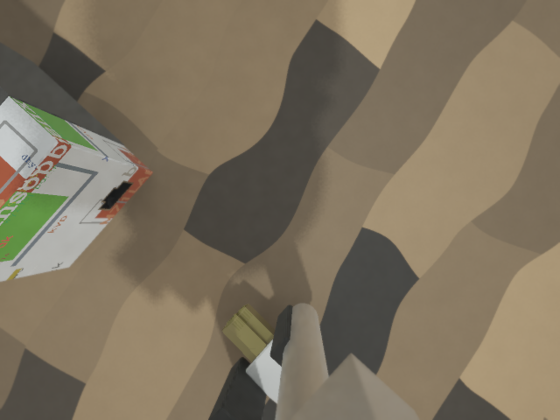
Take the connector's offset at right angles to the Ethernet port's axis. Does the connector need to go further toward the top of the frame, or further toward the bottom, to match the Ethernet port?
Further toward the top
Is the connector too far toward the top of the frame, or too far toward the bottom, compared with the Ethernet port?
Too far toward the bottom
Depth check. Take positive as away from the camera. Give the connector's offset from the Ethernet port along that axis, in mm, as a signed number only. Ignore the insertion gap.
+1.8
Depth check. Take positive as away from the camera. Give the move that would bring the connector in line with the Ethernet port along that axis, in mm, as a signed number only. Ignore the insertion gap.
-1.8
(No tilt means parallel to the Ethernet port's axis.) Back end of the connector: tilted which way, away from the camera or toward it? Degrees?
Toward the camera, 10°
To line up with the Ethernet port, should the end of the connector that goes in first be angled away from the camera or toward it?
toward
